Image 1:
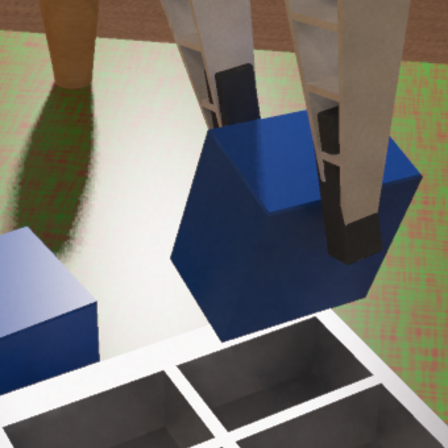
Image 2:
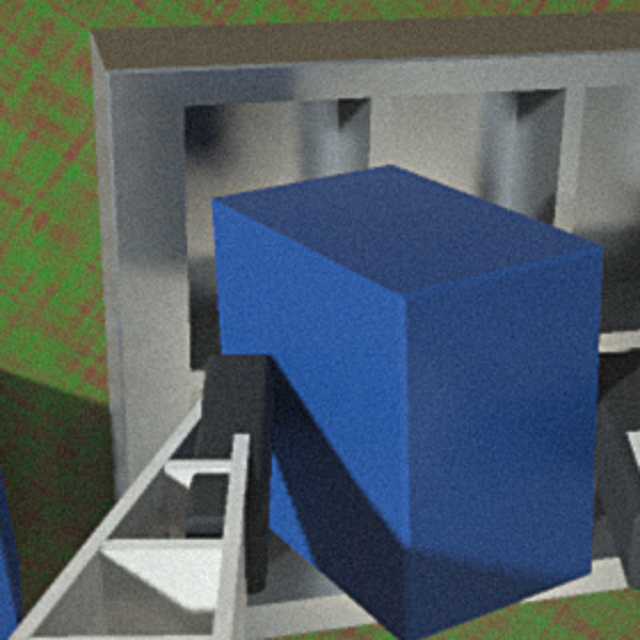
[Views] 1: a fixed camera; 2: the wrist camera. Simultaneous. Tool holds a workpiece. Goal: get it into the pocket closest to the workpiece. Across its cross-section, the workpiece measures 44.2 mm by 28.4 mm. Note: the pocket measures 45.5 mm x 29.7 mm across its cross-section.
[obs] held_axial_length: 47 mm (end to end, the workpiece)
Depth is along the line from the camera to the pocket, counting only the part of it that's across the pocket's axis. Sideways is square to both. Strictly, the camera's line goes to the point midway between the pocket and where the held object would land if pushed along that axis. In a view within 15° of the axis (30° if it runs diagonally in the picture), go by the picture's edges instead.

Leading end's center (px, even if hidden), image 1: [268, 280]
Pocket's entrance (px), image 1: [274, 370]
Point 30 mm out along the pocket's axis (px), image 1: [278, 281]
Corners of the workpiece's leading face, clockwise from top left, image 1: [171, 261], [309, 224], [361, 298], [221, 342]
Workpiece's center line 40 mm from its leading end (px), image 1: [309, 171]
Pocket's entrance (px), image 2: [278, 238]
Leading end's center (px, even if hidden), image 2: [309, 328]
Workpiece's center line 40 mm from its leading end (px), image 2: [472, 428]
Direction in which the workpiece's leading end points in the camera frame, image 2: [-0.52, -0.29, 0.80]
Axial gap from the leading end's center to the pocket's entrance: 0.0300 m
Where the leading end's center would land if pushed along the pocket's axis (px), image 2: [267, 251]
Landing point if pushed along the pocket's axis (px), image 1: [264, 369]

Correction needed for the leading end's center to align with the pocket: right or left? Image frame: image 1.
Right

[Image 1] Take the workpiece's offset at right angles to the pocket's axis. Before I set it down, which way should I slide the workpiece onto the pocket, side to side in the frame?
Right

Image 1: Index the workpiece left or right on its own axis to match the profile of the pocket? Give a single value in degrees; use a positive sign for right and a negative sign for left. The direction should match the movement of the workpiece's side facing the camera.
-2

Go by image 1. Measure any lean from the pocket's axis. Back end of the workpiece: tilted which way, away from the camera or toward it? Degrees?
Toward the camera, 12°

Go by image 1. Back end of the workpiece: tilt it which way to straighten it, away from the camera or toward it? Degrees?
Away from the camera, 12°

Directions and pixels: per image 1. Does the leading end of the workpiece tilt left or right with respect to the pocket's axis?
Left

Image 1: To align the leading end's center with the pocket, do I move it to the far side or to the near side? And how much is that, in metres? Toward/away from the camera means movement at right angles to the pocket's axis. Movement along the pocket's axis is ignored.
Near side, 0.0003 m
